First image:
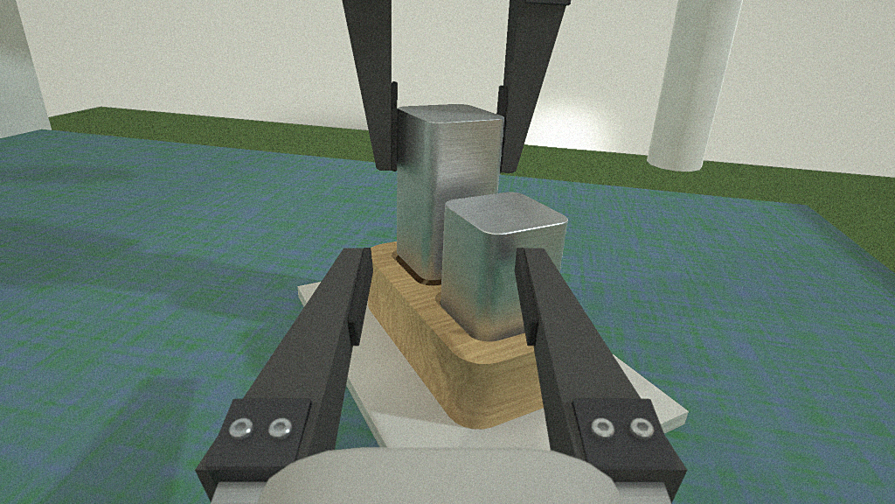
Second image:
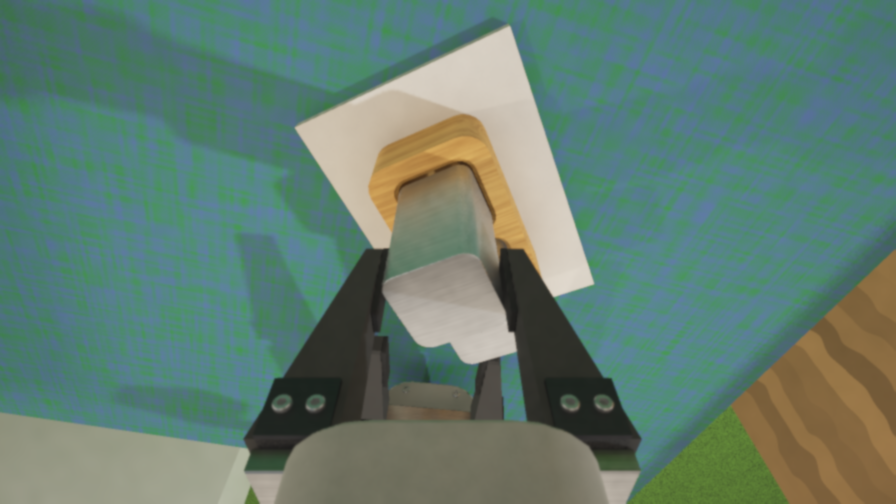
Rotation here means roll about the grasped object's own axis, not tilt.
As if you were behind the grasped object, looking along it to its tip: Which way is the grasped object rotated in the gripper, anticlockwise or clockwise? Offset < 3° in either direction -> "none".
Anticlockwise
